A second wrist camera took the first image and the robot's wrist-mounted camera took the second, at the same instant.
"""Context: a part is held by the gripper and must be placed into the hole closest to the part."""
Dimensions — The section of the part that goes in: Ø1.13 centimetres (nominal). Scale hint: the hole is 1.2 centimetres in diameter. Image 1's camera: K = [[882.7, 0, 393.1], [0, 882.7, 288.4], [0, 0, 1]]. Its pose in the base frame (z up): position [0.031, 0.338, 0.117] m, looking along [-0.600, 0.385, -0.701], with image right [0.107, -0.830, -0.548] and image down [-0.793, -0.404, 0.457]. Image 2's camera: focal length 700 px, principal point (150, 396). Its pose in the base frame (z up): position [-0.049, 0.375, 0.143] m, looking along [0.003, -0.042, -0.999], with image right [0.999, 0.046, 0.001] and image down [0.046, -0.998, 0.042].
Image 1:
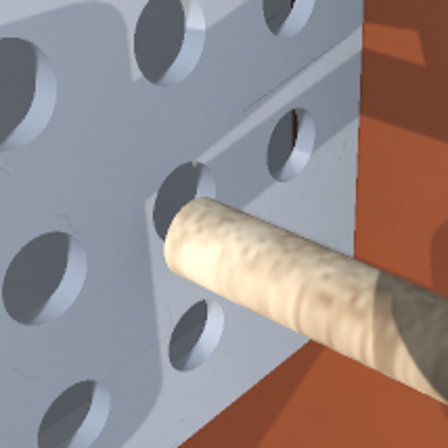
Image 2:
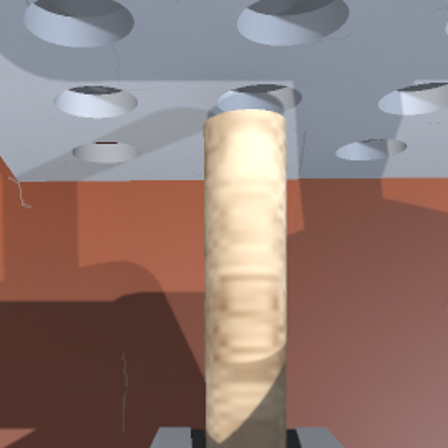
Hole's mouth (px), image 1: (185, 203)
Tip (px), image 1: (195, 236)
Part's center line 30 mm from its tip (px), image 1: (379, 319)
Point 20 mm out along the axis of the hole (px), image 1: (300, 253)
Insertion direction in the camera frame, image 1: [-0.83, -0.36, 0.42]
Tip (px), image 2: (244, 124)
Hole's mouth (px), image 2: (259, 101)
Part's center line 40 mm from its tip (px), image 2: (245, 411)
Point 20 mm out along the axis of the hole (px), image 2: (259, 242)
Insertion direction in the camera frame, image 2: [-0.01, -1.00, -0.04]
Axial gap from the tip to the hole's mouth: 4 mm
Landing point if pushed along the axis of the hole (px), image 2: (244, 93)
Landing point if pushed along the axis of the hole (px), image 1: (172, 226)
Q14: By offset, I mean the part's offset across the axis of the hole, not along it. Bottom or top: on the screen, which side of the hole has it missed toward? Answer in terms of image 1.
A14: bottom
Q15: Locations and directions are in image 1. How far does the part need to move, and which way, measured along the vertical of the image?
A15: 4 mm toward the top
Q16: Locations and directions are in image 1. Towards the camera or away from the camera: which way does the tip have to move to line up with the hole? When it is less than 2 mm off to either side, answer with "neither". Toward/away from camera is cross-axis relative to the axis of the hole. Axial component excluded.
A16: neither
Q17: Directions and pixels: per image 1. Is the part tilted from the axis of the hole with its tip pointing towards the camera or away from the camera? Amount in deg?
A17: 0 degrees
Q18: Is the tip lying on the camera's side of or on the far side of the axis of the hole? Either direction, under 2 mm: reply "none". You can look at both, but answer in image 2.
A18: Camera's side
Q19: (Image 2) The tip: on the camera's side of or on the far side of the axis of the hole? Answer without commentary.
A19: Camera's side
